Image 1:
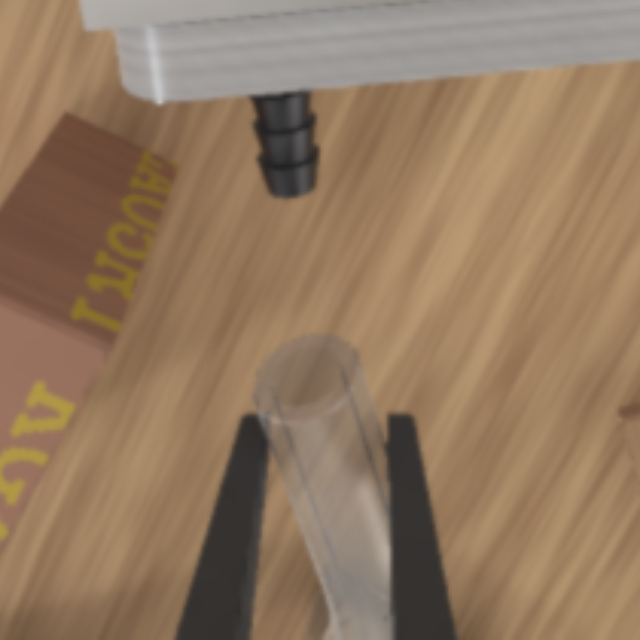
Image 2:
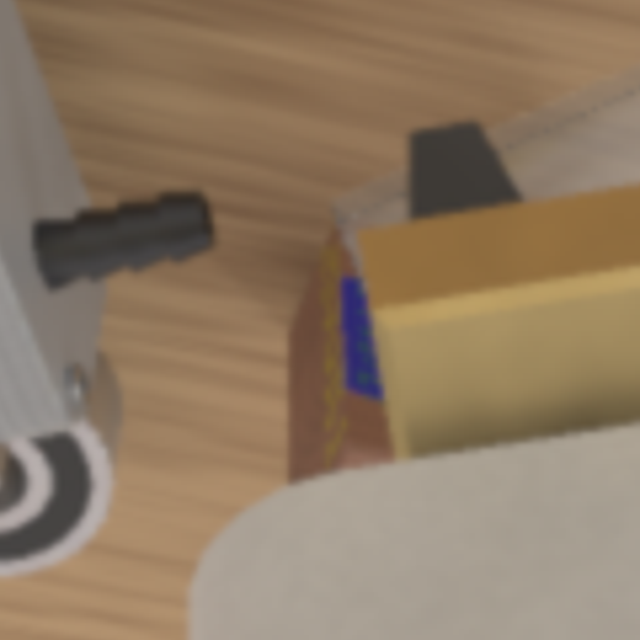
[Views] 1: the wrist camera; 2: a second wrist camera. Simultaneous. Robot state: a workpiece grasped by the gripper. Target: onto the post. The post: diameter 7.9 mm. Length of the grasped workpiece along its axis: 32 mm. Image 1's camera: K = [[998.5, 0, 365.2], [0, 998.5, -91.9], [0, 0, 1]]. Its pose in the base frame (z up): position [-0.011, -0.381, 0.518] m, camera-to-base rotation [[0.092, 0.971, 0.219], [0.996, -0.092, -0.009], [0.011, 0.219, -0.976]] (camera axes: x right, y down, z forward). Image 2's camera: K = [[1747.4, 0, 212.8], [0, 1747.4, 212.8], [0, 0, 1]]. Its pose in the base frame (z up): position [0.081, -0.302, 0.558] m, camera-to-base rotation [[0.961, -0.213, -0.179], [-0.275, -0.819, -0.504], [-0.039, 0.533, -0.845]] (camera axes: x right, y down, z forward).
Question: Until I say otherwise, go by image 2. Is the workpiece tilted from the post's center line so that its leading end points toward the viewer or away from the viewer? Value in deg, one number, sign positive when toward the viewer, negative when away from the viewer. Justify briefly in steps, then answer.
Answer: If it were straight, the workpiece would be seen about 84° from end-on
It's seen about 86° from end-on
Its rear end leans 86 - 84 = 2° away from the viewer, so its leading end points toward the viewer
Answer: +2

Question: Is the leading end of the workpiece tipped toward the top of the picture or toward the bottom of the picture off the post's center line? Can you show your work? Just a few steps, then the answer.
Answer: Leading end at (357, 261)
20 mm back along its center line: (553, 175)
If it were straight, that would be at (567, 216)
The difference has a component of 43.1 px toward the top of the picture
At about 10.77 px/mm, that's 43.1 / 10.77 = 4.0 mm
Its rear end leans asin(4.0 / 20) = 12° that way, so its leading end points toward the bottom of the picture
Answer: down

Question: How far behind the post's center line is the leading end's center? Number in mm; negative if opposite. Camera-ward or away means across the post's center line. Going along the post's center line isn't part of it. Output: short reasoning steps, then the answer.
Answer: Image 2: leading end at (357, 261), post at (207, 219)
Image 1: leading end at (305, 375), post at (292, 186)
Let g be the gap along the axis, d the offset away from image 2's camera, and s the offset downward in image 2
s ≈ 7.2 mm
In image 2 it looks 12.9 mm out along the axis: 0.98 g + 0.18 d = 12.9
In image 1 it looks 20.5 mm out along the axis: 0.89 g - 0.42 d + 0.2 s = 20.5
Solving: g = 15.5 mm, d = -12.6 mm
Answer: -12.6

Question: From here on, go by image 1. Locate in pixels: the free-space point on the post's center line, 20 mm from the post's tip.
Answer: (309, 328)

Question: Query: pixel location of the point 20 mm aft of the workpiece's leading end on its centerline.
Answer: (348, 499)

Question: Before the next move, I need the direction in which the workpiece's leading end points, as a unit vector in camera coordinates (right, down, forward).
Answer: [-0.23, -0.91, -0.35]

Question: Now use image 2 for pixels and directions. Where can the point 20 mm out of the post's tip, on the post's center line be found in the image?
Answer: (397, 177)

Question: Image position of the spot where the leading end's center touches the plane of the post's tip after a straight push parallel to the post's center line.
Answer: (199, 294)

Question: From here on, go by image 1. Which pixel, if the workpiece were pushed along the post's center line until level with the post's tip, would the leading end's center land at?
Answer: (290, 251)

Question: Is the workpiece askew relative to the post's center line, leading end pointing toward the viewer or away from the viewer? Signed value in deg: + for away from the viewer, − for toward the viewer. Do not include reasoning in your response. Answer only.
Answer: -7

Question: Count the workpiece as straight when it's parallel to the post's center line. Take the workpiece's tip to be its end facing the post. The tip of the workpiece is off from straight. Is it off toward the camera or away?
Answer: toward

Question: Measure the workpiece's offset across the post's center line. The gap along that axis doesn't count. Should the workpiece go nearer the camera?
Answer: No
